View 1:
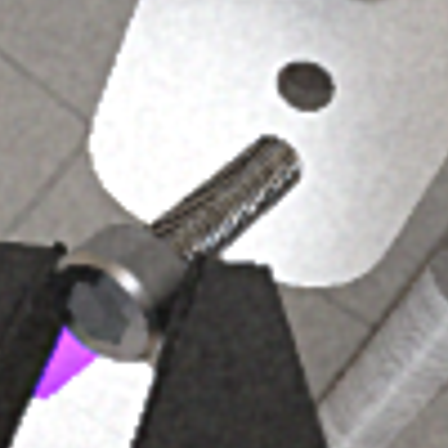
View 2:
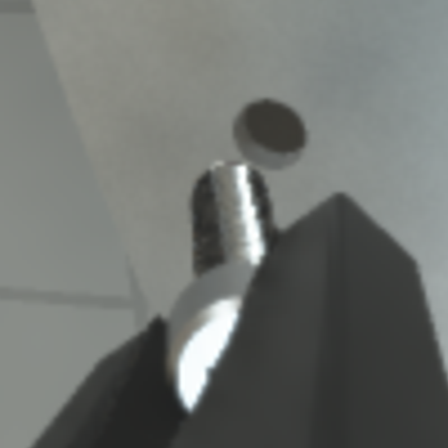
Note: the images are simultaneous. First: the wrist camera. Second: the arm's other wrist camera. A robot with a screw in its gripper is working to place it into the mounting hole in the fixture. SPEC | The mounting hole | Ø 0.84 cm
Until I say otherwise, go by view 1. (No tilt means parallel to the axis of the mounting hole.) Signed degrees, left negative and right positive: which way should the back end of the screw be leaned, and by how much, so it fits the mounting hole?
+16.0°
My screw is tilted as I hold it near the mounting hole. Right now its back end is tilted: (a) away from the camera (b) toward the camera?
b
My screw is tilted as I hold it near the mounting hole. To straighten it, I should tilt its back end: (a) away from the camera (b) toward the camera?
a
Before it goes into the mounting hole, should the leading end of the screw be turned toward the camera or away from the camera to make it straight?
toward
